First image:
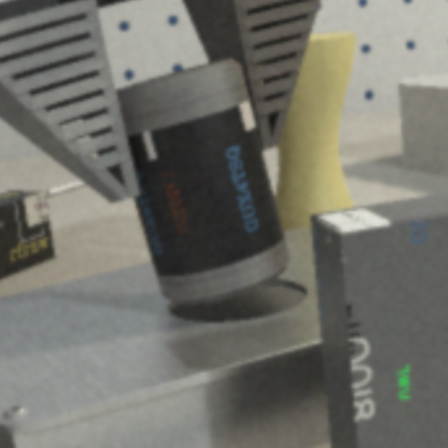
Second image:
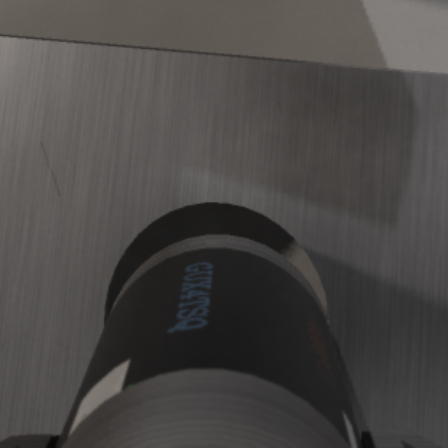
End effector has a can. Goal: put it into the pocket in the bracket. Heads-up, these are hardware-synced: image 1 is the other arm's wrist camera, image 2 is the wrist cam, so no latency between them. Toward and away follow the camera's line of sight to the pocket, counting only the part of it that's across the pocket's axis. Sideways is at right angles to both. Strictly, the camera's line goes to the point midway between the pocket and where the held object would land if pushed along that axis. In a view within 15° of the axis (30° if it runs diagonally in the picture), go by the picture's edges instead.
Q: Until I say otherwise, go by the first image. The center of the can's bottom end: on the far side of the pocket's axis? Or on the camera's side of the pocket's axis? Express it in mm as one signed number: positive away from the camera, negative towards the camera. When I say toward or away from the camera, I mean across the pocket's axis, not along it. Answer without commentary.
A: 1.4
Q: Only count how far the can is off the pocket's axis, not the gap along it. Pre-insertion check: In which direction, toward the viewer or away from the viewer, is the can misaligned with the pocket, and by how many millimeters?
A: Away from the viewer, 1.4 mm
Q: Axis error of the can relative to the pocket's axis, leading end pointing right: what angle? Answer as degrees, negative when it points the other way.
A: 9
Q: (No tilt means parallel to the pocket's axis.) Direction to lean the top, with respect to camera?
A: Toward the camera.
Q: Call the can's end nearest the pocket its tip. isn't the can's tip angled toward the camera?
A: yes
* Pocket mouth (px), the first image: [237, 298]
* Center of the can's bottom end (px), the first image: [228, 283]
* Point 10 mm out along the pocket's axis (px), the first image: [233, 261]
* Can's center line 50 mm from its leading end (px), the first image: [175, 92]
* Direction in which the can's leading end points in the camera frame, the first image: [0.22, 0.92, 0.33]
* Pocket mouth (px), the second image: [214, 322]
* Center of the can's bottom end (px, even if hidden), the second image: [218, 346]
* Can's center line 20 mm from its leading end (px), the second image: [213, 419]
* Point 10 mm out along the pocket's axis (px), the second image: [204, 343]
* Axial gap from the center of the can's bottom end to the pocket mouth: 4.0 mm
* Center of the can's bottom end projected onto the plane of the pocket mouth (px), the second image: [221, 337]
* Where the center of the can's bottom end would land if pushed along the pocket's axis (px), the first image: [229, 298]
